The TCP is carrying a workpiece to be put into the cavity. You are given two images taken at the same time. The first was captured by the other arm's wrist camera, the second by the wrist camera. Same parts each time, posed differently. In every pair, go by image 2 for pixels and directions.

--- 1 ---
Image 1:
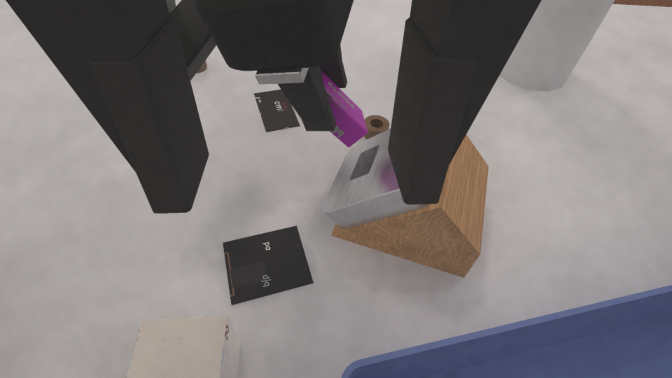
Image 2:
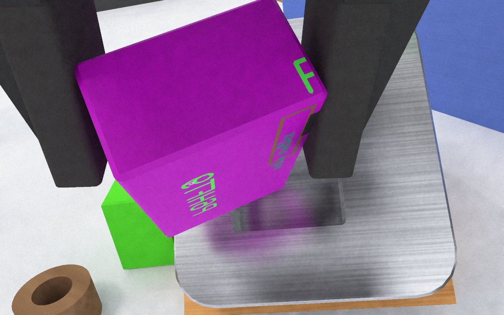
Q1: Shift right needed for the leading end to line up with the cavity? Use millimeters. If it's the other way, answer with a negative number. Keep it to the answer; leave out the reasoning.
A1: 15.2

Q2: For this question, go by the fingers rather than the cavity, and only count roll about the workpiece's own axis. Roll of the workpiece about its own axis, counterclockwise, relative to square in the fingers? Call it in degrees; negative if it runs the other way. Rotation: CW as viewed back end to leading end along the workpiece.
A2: 22

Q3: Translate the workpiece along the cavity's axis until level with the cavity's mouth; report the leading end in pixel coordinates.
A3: (227, 194)

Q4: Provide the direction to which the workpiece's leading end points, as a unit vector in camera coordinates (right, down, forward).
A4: [-0.05, 0.31, 0.95]

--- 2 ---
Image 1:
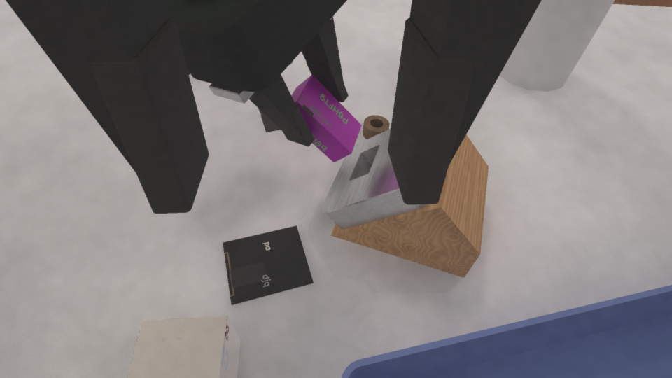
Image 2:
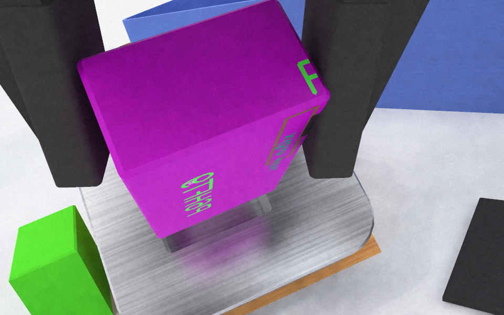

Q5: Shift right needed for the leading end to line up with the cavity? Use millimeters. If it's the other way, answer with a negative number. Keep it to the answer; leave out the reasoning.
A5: 0.1

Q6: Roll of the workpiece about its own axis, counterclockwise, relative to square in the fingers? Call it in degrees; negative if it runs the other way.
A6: 22

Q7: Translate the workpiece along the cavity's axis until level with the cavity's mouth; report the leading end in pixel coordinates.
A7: (208, 200)

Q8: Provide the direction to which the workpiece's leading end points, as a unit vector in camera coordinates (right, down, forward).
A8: [-0.11, 0.32, 0.94]
